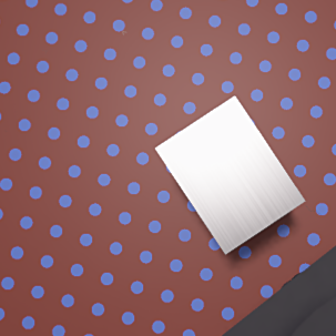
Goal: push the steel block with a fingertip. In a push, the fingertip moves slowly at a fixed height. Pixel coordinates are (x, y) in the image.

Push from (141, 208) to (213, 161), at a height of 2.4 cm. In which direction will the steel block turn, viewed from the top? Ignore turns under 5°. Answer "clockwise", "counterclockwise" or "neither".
clockwise
